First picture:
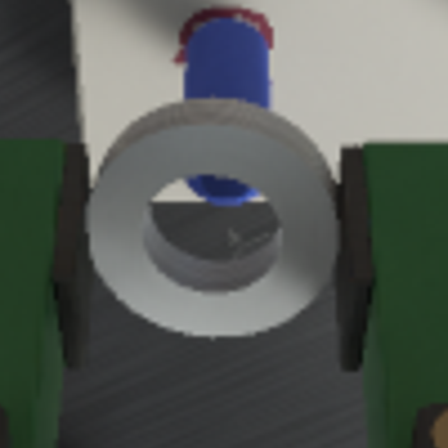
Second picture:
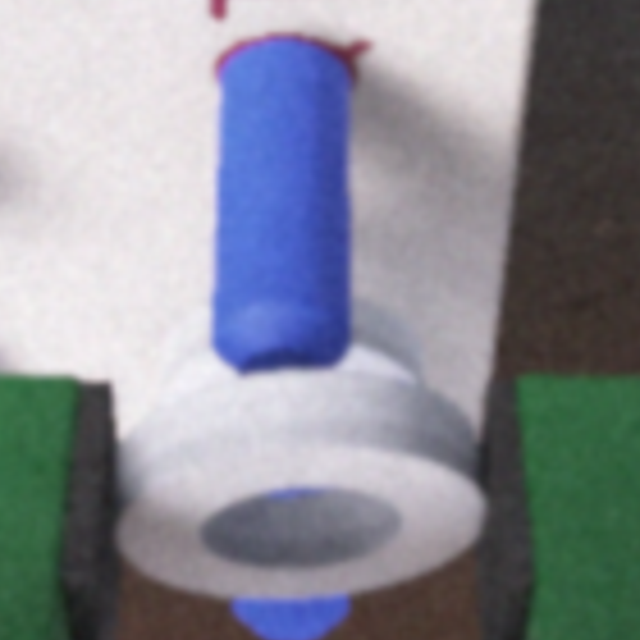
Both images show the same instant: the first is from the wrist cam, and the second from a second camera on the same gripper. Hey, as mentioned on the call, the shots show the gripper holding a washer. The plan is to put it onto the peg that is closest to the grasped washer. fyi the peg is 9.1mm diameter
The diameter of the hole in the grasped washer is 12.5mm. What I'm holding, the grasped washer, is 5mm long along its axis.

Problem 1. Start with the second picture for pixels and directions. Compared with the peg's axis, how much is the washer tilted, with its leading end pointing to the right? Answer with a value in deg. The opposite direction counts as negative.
-4.3

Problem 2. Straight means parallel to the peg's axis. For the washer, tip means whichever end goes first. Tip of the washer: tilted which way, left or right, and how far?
4.3° to the left

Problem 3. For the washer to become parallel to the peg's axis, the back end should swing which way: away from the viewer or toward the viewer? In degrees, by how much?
toward, 4.4 degrees
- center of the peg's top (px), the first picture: (227, 178)
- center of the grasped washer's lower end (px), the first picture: (216, 204)
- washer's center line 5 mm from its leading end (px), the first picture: (211, 234)
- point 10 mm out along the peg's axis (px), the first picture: (227, 243)
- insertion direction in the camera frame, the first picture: [0.02, -0.55, 0.83]
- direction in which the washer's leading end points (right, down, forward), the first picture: [0.09, -0.48, 0.87]
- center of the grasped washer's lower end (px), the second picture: (295, 453)
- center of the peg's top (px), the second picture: (280, 369)
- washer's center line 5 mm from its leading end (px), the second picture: (301, 526)
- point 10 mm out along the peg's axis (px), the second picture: (278, 508)
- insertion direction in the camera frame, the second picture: [0.01, -0.84, 0.54]
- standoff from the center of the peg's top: 5.5 mm
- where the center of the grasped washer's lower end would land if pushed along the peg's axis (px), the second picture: (296, 377)
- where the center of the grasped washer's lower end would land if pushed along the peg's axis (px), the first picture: (216, 170)

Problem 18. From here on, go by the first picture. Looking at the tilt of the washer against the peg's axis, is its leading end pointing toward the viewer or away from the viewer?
away
